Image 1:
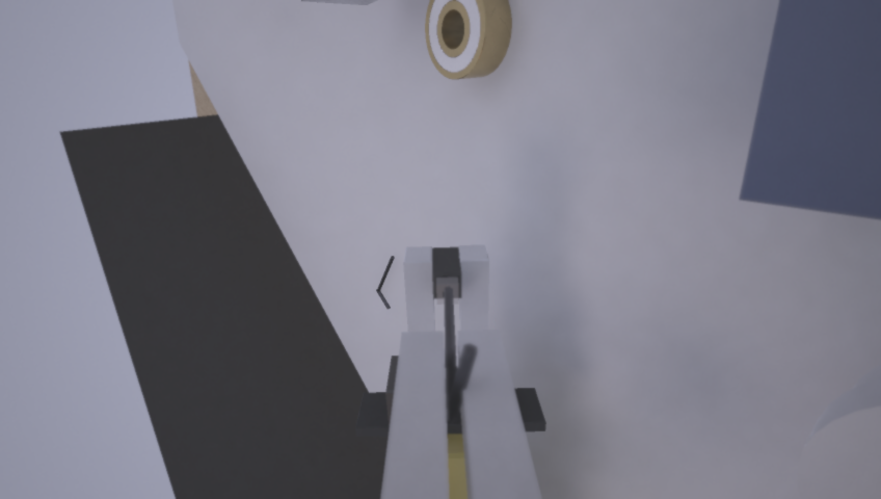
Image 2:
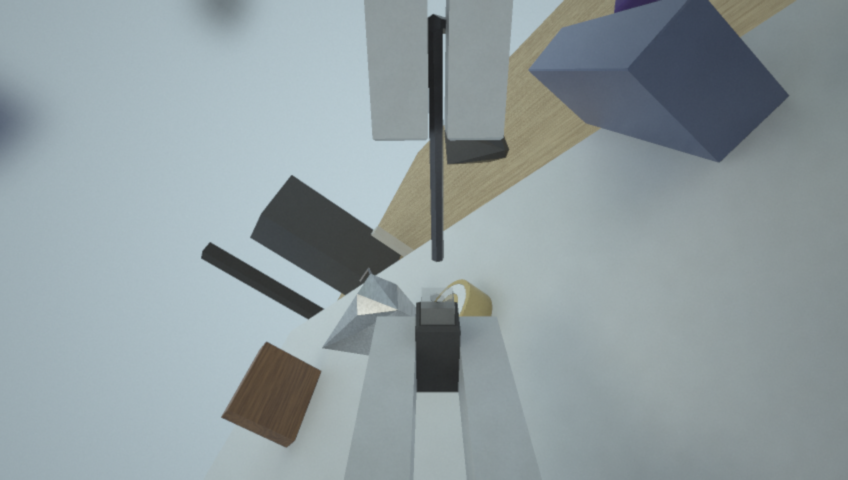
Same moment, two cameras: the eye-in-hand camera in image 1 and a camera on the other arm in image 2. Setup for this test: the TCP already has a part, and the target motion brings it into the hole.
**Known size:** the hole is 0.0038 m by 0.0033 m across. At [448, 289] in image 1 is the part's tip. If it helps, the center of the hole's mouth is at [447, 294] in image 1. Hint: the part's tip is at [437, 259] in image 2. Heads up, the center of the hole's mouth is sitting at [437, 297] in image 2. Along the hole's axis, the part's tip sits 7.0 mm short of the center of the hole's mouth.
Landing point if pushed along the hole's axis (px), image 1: [447, 279]
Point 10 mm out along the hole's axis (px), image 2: [437, 263]
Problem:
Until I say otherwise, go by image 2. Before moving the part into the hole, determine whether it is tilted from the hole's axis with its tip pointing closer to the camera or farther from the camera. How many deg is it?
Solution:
1° closer
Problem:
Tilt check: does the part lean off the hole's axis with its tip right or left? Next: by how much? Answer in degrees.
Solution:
1° right
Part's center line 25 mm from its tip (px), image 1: [449, 335]
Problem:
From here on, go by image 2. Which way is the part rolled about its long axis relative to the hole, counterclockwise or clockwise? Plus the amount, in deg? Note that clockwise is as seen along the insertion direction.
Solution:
Hard to tell from this view: probably between 17° clockwise and 13° counterclockwise. I'd look again from closer, or from another side.
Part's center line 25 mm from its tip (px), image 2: [436, 163]
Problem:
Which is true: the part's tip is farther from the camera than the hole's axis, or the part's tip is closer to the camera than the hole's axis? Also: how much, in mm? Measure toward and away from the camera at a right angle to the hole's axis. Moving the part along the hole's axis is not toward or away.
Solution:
6.5 mm farther
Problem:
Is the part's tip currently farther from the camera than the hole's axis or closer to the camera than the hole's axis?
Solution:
Farther
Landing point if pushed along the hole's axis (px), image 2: [437, 282]
